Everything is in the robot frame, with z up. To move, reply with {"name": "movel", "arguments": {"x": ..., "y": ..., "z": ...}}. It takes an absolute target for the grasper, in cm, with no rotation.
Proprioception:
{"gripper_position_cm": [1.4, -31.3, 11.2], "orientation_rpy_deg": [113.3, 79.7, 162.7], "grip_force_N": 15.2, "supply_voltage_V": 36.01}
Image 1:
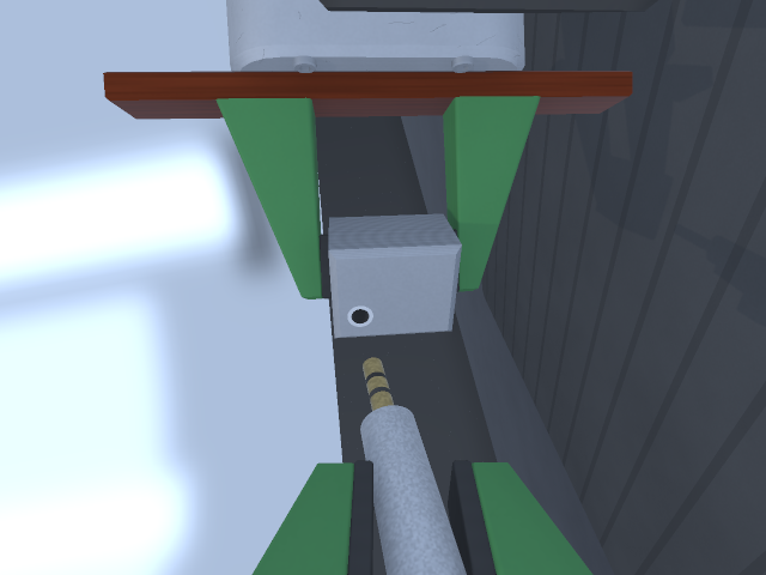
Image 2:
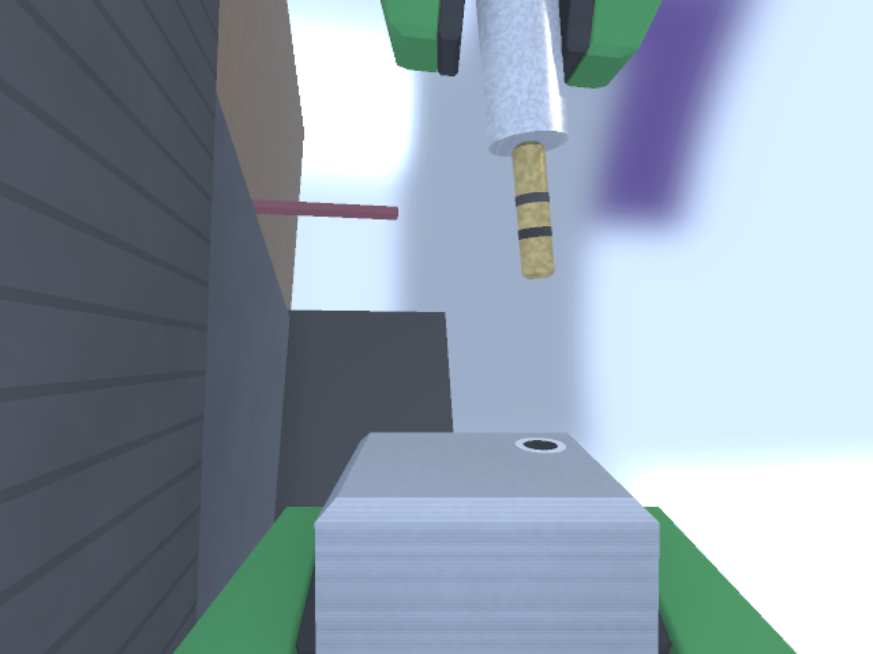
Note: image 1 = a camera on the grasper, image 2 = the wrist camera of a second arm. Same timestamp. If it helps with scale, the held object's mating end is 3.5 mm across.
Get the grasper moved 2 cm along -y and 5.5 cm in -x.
{"name": "movel", "arguments": {"x": -4.1, "y": -33.3, "z": 11.2}}
